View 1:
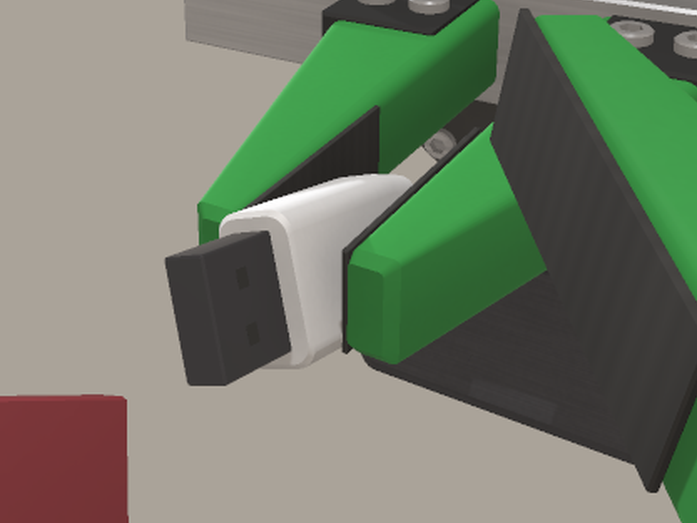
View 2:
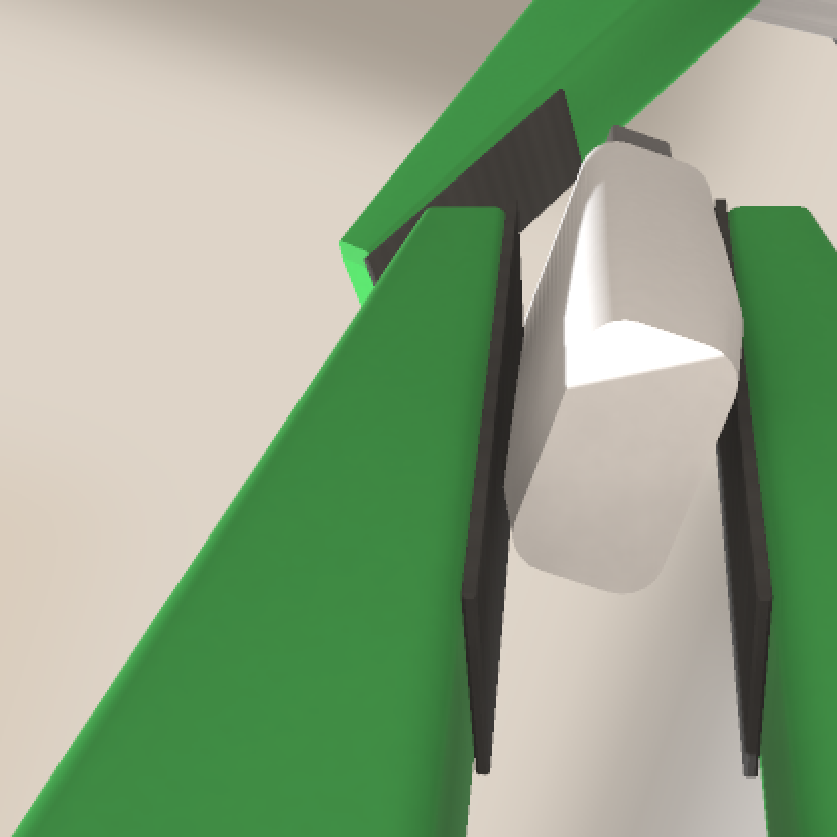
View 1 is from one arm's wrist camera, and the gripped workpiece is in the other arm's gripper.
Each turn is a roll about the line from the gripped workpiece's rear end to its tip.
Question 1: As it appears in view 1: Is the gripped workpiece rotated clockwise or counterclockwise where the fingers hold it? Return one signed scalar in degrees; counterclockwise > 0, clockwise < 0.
20
